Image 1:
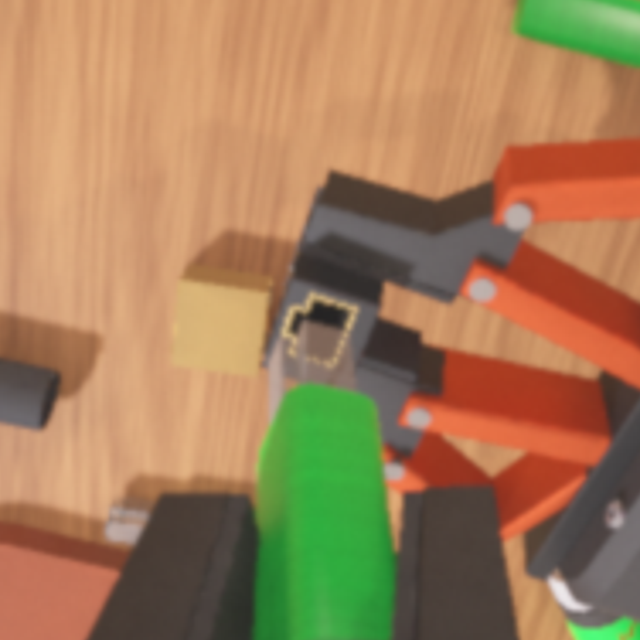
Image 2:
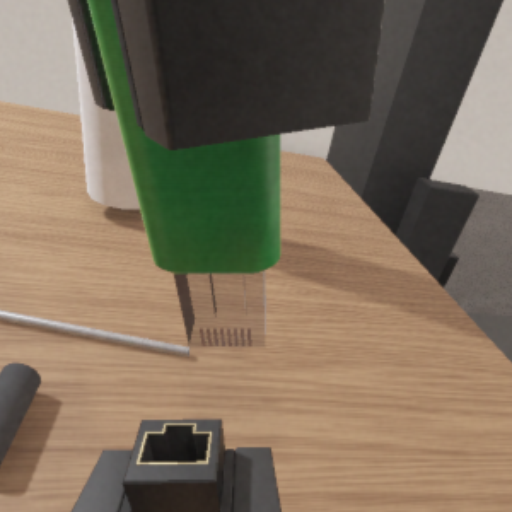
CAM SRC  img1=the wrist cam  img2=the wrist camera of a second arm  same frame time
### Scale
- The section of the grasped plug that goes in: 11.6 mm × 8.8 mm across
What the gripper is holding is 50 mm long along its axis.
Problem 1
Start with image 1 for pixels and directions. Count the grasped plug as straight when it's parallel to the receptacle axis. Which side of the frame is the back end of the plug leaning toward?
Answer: Right
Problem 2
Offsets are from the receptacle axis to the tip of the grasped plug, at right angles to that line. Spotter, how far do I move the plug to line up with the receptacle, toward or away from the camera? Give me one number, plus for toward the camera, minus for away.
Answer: -12 mm
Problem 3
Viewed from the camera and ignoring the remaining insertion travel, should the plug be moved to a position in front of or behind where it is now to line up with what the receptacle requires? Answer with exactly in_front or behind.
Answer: behind
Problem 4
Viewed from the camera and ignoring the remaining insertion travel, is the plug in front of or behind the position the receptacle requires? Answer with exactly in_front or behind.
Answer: in_front
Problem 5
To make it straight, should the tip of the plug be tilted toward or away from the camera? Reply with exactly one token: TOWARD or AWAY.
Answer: AWAY
